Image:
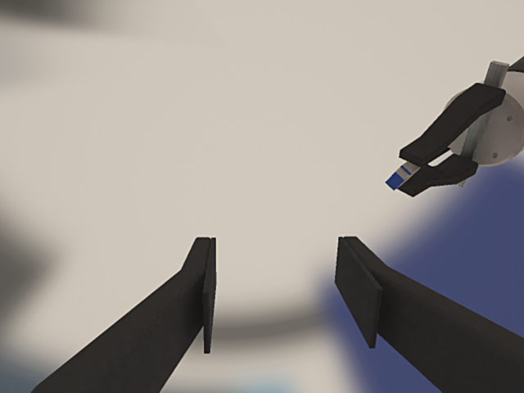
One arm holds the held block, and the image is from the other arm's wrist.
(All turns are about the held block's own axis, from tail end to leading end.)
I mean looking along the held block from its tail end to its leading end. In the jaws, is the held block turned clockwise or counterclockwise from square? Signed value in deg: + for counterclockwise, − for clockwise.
+25
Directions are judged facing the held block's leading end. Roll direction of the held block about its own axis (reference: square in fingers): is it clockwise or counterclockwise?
Clockwise
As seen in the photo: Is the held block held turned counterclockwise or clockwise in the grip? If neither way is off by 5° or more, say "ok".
Clockwise
